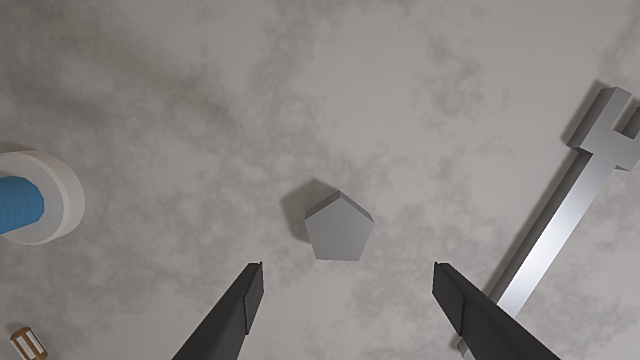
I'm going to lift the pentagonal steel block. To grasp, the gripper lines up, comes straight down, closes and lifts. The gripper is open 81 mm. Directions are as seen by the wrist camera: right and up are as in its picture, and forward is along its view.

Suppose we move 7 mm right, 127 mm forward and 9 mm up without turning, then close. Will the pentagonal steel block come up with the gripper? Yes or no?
Yes

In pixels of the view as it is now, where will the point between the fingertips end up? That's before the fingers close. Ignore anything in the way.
(341, 220)

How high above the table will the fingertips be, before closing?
16 mm
